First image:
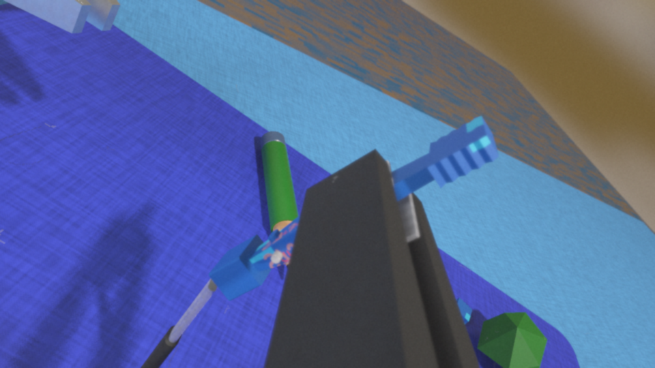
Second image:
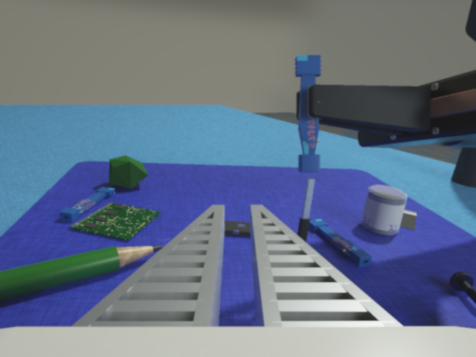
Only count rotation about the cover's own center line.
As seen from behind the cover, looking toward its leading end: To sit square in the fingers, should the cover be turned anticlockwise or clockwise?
Anticlockwise
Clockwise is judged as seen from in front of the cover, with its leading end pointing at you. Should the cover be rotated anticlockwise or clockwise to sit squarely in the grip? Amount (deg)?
Clockwise, 22°
